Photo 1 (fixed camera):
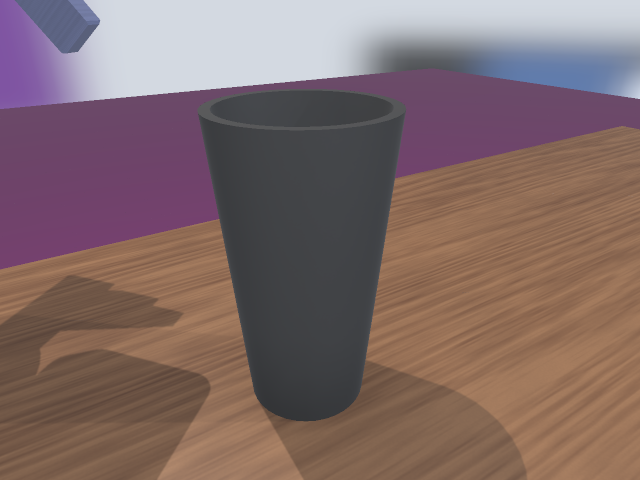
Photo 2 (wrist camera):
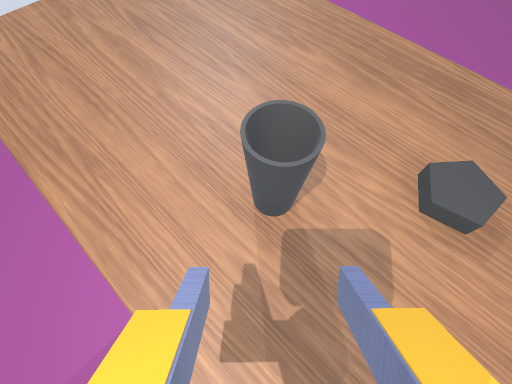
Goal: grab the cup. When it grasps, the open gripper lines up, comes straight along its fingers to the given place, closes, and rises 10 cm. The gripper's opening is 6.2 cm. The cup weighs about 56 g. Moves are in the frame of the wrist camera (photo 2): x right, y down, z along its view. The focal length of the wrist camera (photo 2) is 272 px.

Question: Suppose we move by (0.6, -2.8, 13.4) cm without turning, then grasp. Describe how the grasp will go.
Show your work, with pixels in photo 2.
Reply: Open fingertips: (238, 209) and (302, 209)
Their height above the table: 1.6 cm
Way in: clear.
The fingers overlap it by 1.7 cm from their tips.
They meet a corner or a slope.
That's too steep for friction to hold.
Answer: It slips out as the fingers close.

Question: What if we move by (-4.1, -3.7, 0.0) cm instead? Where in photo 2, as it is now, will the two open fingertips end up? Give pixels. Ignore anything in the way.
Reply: (124, 207) and (252, 206)

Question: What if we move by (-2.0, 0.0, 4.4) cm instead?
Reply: (189, 260) and (285, 260)

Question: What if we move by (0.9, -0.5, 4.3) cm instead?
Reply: (235, 254) and (331, 253)

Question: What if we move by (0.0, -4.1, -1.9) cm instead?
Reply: (201, 200) and (350, 200)

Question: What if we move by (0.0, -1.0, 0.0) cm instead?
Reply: (209, 262) and (337, 261)
